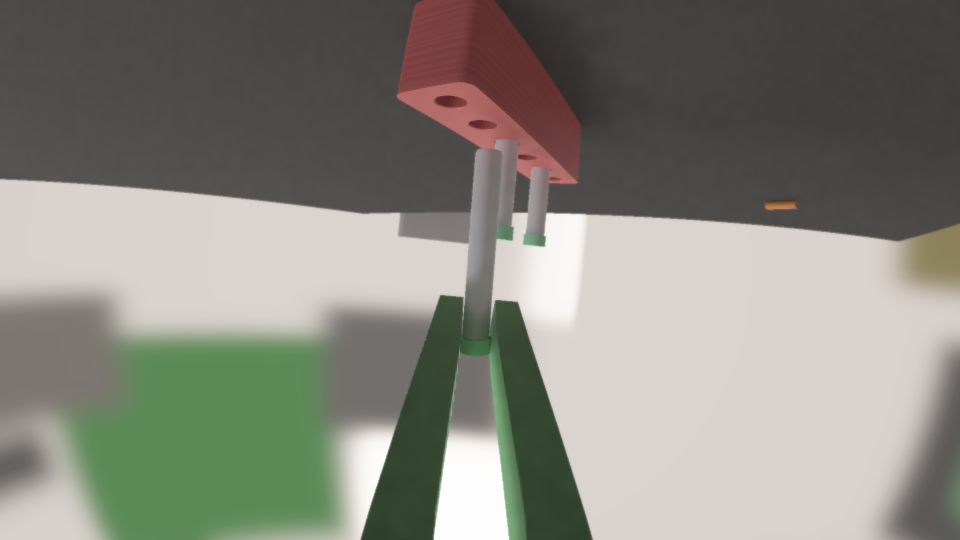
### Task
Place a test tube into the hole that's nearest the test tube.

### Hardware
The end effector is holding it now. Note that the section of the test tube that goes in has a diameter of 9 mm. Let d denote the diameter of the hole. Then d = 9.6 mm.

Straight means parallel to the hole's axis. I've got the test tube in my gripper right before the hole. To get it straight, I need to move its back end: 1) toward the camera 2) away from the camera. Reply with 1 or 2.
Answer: 1
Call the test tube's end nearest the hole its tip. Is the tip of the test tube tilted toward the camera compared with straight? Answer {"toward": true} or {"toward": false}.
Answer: {"toward": true}
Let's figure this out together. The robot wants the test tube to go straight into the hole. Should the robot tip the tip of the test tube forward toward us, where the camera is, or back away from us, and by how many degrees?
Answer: Back away from us, 1.6 degrees.
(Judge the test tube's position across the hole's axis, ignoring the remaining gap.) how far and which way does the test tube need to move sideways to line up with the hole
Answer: 3.0 mm left
